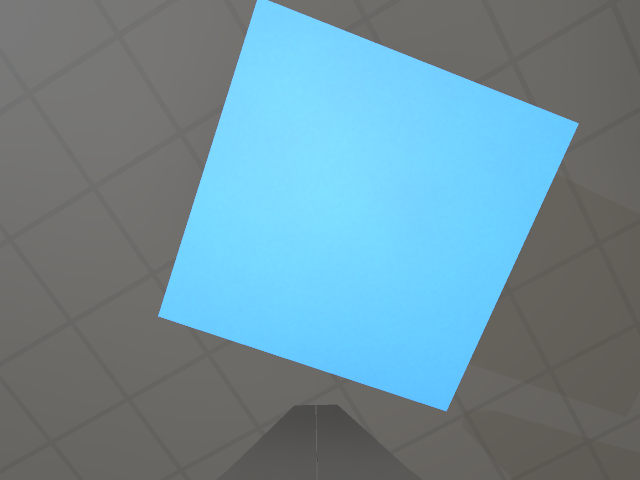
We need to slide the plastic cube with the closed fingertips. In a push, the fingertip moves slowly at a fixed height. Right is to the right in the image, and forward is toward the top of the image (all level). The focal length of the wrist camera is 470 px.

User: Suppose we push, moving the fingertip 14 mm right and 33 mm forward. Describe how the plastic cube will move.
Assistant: It slides, and turns counterclockwise by about 20° (seen from above).

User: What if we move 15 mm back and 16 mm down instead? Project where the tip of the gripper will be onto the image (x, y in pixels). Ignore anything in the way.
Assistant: [315, 429]

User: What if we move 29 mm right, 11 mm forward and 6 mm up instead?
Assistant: [440, 384]

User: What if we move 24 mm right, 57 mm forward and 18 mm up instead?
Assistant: [441, 197]

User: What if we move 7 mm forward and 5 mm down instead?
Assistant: [317, 379]
